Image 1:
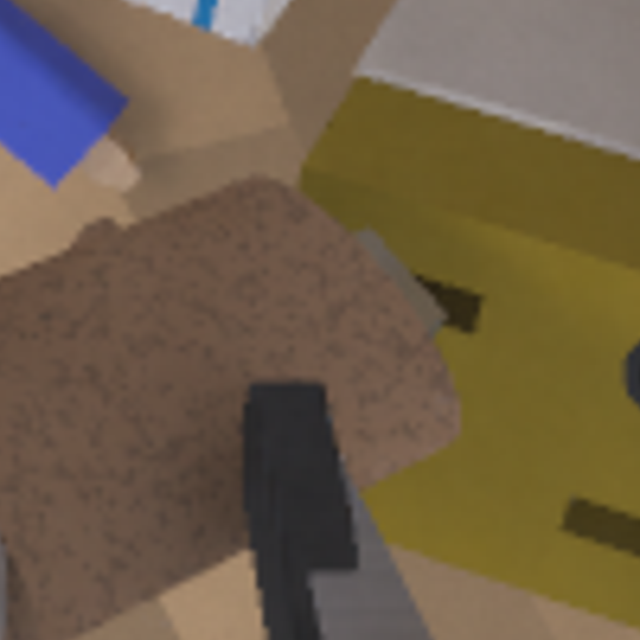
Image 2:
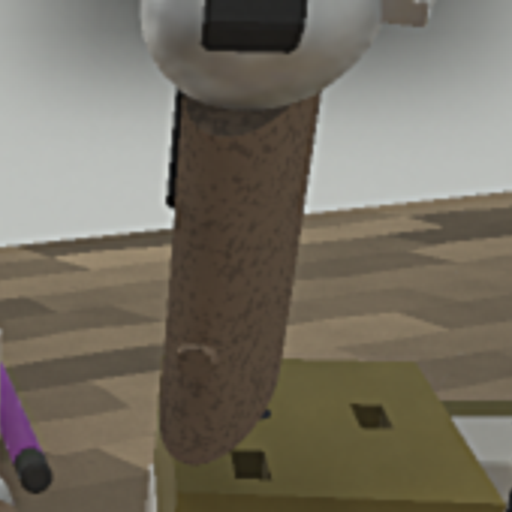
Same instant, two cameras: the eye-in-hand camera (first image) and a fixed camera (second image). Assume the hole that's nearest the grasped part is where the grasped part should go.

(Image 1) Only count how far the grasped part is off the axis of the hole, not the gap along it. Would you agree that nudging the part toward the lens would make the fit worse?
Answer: Yes

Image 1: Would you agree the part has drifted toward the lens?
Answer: Yes

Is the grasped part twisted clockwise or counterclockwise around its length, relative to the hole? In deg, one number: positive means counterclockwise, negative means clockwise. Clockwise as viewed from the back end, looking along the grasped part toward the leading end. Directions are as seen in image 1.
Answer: -17

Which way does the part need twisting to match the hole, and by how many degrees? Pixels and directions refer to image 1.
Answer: Counterclockwise, 17°

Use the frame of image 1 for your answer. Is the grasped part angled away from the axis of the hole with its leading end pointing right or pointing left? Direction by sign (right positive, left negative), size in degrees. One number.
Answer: 27

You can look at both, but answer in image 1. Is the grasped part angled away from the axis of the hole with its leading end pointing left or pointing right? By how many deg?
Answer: right, 27°

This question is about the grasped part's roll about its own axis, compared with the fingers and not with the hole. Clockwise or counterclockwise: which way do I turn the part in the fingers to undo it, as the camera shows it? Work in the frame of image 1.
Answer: counterclockwise

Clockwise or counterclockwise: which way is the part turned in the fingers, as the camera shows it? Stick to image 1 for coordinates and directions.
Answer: clockwise
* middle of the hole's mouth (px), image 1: (413,295)
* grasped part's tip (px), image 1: (403,282)
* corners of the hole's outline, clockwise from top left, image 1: (352,254), (483,296), (474,335), (345,294)
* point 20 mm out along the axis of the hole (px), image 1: (345,425)
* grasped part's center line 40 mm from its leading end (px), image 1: (42,447)
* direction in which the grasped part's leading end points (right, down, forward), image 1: [0.82, -0.35, 0.46]
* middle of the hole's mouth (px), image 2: (250,464)
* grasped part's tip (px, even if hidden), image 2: (216,424)
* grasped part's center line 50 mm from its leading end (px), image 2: (257,65)
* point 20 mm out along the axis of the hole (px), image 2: (267,306)
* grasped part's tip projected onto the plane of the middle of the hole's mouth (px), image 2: (212,463)
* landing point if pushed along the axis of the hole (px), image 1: (419,251)
